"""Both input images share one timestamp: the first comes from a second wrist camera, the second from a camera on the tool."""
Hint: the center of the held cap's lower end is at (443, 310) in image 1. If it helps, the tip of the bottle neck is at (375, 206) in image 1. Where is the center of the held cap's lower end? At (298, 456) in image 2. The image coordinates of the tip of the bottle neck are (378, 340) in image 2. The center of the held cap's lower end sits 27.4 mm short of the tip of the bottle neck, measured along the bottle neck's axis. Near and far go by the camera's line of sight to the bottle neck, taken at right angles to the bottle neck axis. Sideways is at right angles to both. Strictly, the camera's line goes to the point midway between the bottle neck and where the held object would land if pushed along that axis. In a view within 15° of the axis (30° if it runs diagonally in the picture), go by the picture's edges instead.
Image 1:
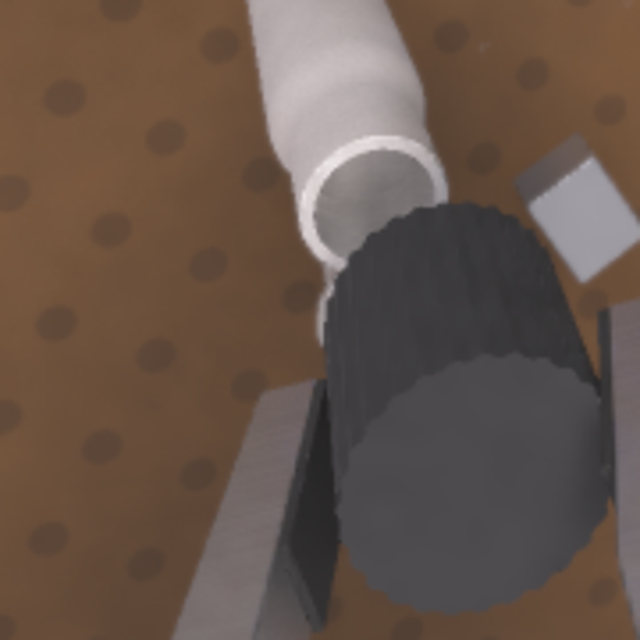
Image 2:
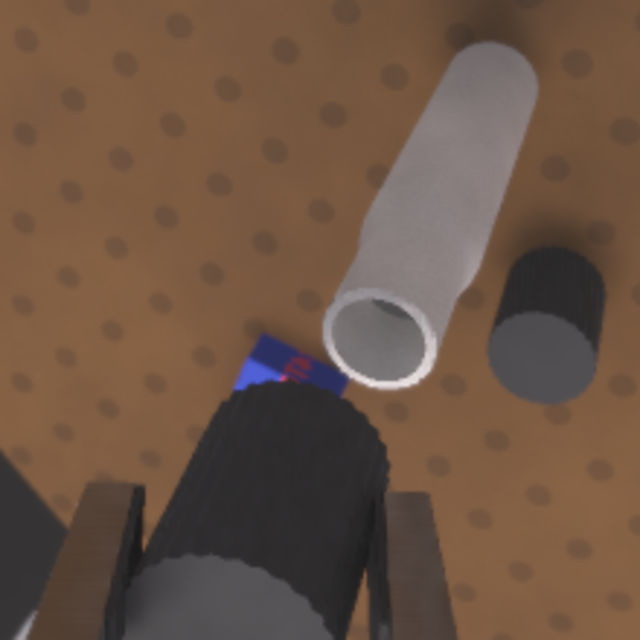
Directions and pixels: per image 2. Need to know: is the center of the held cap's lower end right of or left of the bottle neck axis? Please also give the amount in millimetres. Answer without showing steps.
4 mm left
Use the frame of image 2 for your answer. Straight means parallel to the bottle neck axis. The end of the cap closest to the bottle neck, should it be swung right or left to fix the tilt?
It should be swung right.
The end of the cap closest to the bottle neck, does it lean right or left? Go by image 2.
It leans left.
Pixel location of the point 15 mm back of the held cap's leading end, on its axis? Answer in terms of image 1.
(462, 393)
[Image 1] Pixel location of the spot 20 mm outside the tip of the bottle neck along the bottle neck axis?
(400, 288)
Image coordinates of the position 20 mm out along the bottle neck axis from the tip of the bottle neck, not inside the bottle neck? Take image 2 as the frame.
(340, 426)
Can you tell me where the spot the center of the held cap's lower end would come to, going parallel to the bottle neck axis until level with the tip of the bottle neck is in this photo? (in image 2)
(356, 334)
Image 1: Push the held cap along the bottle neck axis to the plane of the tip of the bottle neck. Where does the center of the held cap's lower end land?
(403, 195)
